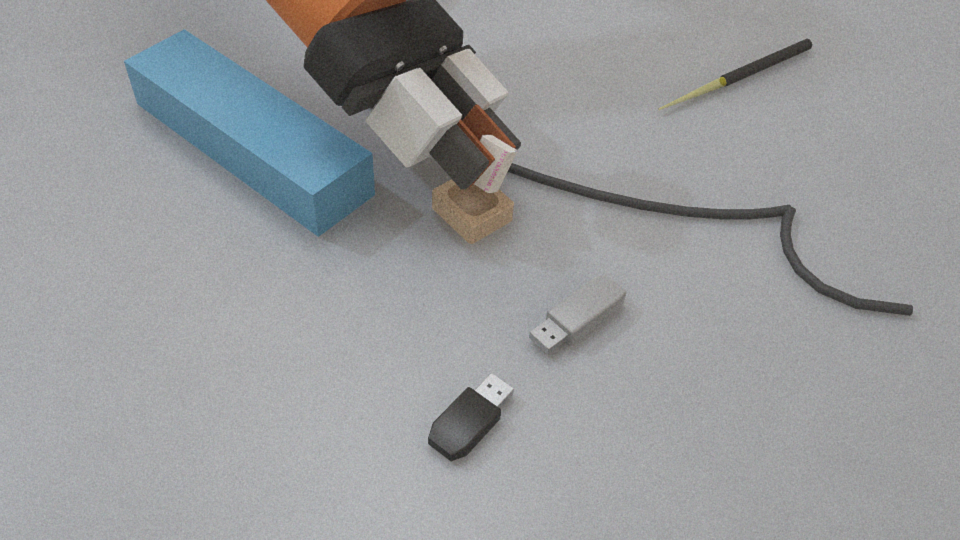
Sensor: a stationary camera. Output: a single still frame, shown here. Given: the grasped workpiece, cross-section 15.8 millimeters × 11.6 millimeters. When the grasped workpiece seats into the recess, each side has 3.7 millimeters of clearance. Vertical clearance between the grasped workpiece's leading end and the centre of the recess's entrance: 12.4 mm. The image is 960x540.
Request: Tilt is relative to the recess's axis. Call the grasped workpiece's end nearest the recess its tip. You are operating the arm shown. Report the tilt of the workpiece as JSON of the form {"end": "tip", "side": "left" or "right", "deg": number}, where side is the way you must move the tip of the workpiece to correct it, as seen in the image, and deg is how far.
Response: {"end": "tip", "side": "right", "deg": 22}
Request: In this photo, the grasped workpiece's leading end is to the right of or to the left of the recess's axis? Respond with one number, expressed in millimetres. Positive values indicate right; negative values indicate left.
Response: 3.1
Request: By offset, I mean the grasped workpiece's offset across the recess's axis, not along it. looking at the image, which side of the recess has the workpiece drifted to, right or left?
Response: right
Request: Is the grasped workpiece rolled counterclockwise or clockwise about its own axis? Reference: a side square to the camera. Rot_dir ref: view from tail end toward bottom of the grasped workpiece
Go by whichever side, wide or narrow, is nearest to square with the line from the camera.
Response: clockwise
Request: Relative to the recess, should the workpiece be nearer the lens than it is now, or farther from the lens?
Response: Farther
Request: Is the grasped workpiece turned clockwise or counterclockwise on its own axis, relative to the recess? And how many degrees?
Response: counterclockwise, 16°
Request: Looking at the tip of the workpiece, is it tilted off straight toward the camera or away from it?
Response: Toward
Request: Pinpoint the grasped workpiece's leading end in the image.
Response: (480, 183)
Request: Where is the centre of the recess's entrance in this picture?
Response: (473, 196)
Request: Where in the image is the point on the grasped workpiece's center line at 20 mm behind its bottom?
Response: (498, 146)
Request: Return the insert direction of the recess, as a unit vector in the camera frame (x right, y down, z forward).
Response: [-0.05, 0.64, 0.77]
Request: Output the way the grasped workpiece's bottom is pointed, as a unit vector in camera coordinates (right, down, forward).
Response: [-0.42, 0.83, 0.36]
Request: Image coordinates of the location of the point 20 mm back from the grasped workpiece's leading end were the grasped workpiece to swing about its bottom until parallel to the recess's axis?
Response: (482, 152)
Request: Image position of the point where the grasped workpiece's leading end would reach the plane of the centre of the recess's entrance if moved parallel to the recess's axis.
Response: (479, 202)
